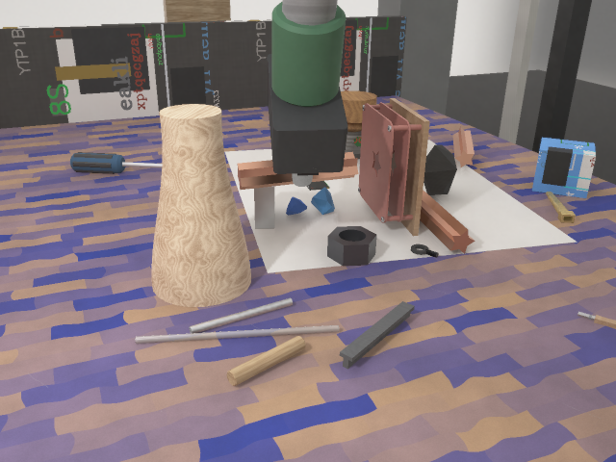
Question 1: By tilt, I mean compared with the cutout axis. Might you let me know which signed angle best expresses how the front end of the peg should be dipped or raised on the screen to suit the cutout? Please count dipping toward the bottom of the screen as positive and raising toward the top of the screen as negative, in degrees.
+3°

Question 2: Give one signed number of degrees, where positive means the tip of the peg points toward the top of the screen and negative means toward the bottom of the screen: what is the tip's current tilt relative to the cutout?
3

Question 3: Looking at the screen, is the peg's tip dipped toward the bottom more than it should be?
No
